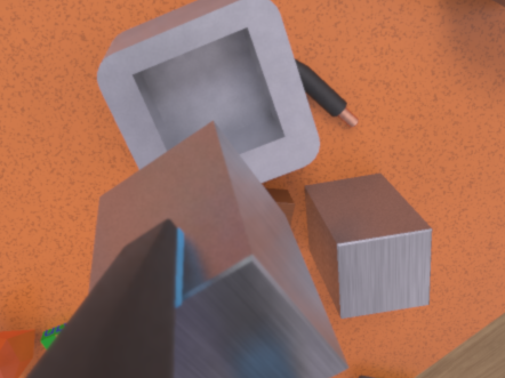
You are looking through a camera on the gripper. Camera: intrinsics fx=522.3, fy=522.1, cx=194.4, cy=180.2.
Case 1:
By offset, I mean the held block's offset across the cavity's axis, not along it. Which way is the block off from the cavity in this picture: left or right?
left
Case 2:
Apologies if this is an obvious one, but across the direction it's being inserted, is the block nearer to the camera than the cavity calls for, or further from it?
further
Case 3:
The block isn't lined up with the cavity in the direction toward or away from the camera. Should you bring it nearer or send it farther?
Nearer
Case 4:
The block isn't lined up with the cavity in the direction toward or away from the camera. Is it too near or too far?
Too far
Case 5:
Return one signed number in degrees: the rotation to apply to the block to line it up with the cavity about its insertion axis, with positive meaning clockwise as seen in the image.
13.7
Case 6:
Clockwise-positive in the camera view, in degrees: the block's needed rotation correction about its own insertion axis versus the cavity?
13.7°
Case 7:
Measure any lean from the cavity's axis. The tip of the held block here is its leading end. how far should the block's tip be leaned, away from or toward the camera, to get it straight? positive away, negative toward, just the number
+6.7°
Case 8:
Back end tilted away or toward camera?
away
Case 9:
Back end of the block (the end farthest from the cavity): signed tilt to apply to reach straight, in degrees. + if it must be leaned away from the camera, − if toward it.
-6.7°
